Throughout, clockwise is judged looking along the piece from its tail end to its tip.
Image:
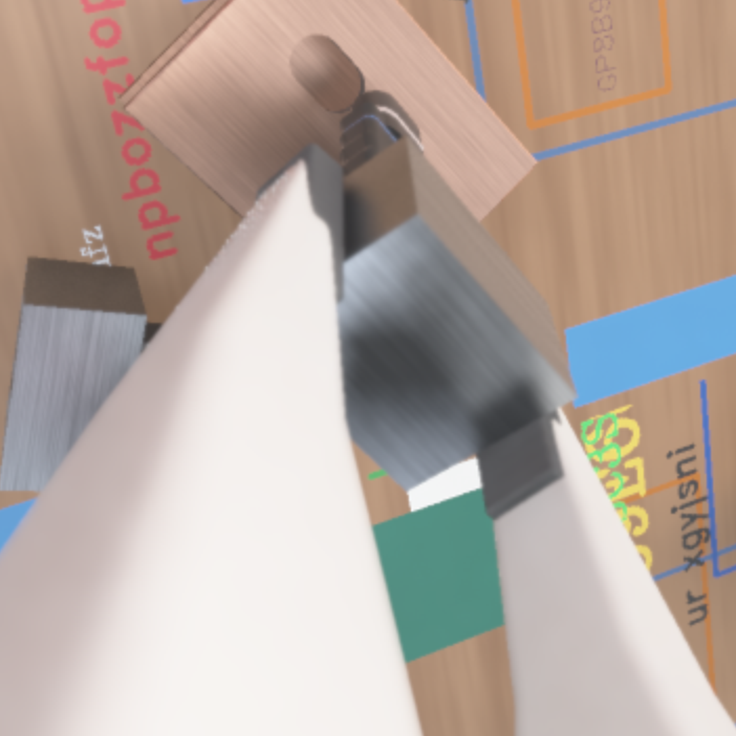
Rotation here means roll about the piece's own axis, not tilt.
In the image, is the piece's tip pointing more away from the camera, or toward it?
away
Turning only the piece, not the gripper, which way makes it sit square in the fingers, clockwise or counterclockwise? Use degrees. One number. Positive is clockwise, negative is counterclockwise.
-6
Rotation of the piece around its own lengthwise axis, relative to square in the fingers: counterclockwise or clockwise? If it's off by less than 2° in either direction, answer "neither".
clockwise
